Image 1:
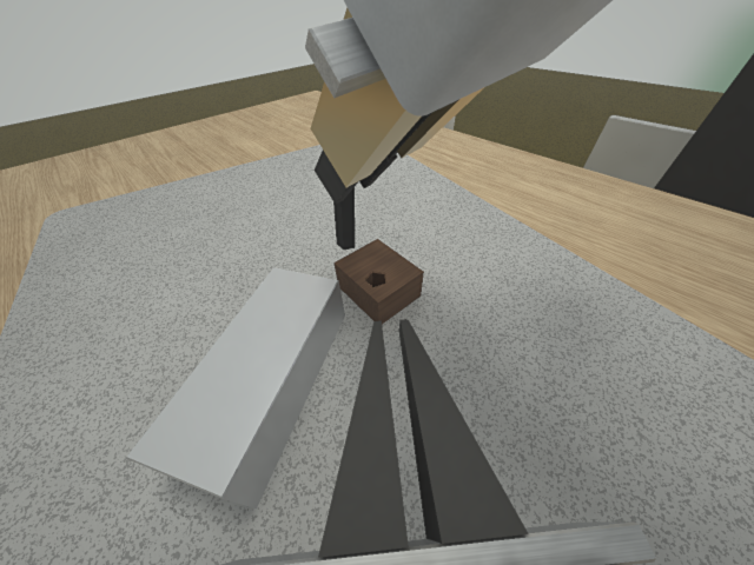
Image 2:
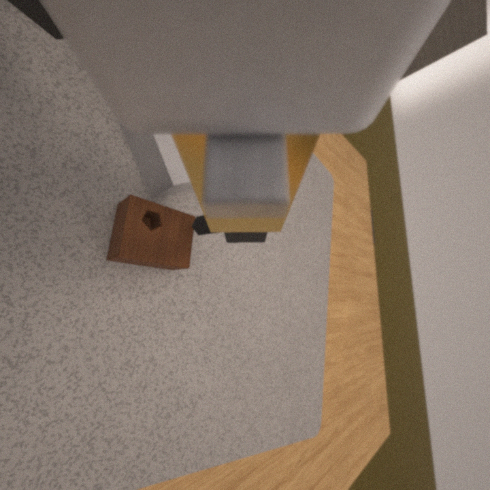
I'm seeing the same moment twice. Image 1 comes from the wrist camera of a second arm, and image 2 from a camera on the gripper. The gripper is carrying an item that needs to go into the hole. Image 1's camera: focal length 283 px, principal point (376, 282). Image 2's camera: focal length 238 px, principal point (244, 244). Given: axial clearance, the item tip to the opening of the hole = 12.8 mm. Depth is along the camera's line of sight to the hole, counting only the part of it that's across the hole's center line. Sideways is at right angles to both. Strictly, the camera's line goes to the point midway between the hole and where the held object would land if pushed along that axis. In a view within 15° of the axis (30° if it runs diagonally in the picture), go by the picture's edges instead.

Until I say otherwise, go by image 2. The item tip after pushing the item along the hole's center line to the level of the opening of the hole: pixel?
(190, 228)
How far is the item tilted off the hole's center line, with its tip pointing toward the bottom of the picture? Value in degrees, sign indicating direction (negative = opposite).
-4
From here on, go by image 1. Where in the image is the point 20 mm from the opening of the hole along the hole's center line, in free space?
(375, 257)
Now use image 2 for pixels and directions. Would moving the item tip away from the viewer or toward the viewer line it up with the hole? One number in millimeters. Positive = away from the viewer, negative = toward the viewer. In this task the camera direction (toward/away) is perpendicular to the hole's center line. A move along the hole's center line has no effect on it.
-26.8
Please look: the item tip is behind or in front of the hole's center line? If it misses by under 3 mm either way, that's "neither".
Behind
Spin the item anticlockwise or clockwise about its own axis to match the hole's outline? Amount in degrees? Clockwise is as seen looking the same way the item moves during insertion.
0 deg
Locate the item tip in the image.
(199, 226)
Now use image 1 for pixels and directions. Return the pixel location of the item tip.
(346, 244)
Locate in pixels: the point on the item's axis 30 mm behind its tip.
(345, 208)
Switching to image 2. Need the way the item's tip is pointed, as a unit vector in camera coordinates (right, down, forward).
[-0.69, 0.05, 0.72]
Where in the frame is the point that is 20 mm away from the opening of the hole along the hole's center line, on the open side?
(165, 213)
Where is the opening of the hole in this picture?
(152, 219)
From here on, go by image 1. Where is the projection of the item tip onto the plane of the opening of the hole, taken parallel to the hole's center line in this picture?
(348, 257)
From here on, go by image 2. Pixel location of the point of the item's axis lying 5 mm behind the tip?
(203, 225)
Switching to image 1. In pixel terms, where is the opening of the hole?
(376, 278)
